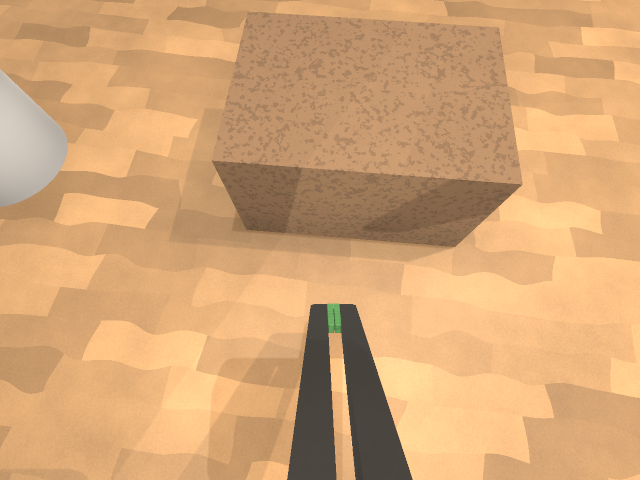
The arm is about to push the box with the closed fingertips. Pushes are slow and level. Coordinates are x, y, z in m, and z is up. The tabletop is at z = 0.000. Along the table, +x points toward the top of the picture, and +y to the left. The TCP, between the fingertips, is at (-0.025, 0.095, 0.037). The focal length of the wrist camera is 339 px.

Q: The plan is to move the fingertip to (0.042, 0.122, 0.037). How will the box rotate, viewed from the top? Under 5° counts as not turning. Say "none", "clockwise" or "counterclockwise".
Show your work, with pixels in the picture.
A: The push goes from (333, 307) to (276, 166).
In the picture, it goes mostly up.
The center of mass is at (359, 138). Projected to the push's height, it's at (360, 134).
The push's line passes left of the center of mass.
Pushing up, left of the center of mass, turns it clockwise.
Answer: clockwise
